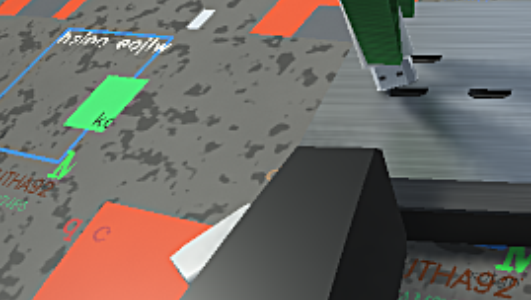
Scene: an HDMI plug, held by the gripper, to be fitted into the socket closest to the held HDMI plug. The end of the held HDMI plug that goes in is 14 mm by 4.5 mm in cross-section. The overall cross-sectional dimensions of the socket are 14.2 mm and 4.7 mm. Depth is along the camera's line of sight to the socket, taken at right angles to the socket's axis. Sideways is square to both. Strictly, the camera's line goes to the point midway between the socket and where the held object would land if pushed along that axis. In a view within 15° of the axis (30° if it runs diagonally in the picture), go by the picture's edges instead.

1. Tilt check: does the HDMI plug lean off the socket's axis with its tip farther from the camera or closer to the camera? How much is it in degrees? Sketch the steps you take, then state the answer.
If it were straight, the HDMI plug would be seen about 55° from end-on
It's seen about 75° from end-on
Its top leans 75 - 55 = 20° farther from the camera, so its tip points closer to the camera
So: Closer, 20°
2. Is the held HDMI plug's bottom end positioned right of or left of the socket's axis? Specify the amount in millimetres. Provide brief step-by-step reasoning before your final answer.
Tip at (397, 85), socket at (406, 92)
Gap along the axis ≈ 2.2 mm
Pushed straight in, it lands at (398, 90)
Its miss has a component of 7.3 px left
Scale that way ≈ 3.02 px/mm
Offset = 7.3 / 3.02 = 2.4 mm
So: Left, 2.4 mm
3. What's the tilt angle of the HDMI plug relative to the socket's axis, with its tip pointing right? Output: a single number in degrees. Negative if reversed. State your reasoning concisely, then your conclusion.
Tip at (397, 85)
10 mm back along its center line: (387, 57)
If it were straight, that would be at (391, 60)
The difference has a component of 3.1 px left
At about 3.07 px/mm, that's 3.1 / 3.07 = 1.0 mm
Its top leans asin(1.0 / 10) = 6° that way, so its tip points right
So: 6
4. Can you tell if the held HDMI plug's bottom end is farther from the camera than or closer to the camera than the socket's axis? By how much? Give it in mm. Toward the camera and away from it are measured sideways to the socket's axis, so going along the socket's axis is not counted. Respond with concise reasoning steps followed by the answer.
Tip at (397, 85), socket at (406, 92)
Gap along the axis ≈ 2.2 mm
Pushed straight in, it lands at (398, 90)
Its miss has a component of 3.4 px farther from the camera
Scale that way ≈ 1.78 px/mm
Offset = 3.4 / 1.78 = 1.9 mm
So: Farther, 1.9 mm
